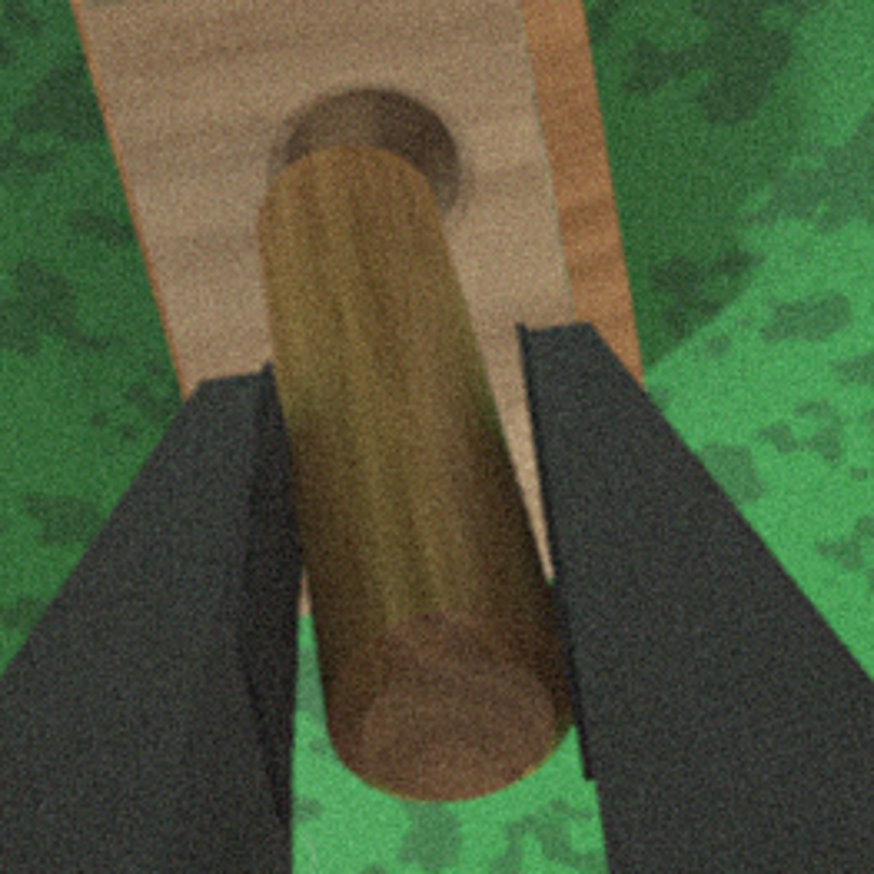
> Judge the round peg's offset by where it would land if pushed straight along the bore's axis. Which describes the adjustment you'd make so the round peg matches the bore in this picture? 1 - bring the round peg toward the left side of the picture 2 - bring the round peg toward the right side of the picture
2
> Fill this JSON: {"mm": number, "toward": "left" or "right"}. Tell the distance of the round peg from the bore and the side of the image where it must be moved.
{"mm": 2.1, "toward": "right"}
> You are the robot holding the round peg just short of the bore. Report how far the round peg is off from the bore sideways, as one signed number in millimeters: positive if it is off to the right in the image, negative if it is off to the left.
-2.1 mm
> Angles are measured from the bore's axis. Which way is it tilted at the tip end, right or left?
left
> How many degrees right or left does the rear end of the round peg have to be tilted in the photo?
7° left.
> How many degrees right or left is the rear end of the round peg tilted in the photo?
7° right.
